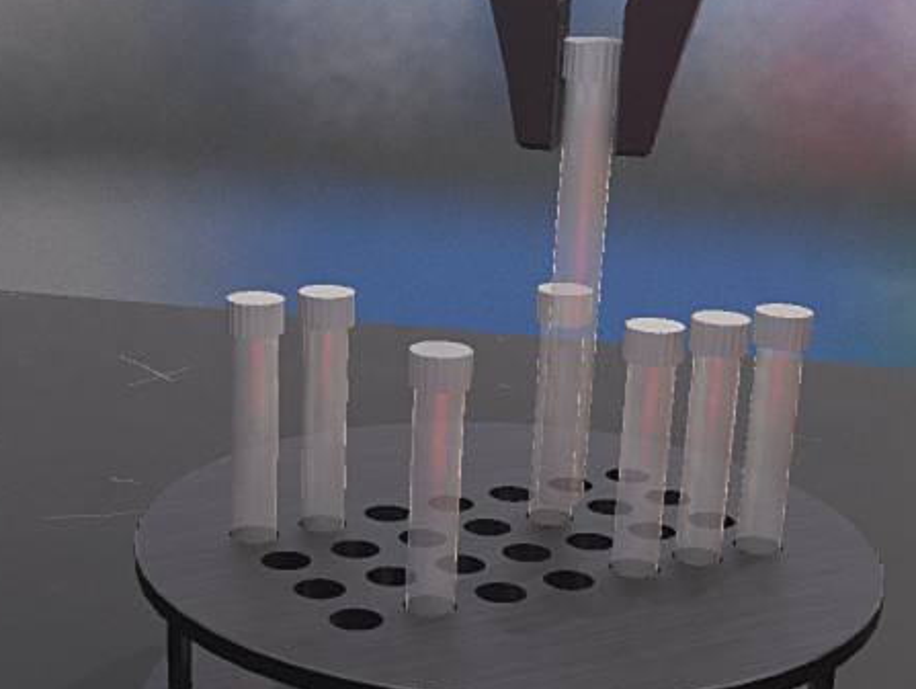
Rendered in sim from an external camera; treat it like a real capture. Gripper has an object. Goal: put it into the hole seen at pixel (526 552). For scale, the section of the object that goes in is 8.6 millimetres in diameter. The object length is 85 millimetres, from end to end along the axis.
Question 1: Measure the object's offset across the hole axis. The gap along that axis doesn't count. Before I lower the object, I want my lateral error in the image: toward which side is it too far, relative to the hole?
The right.
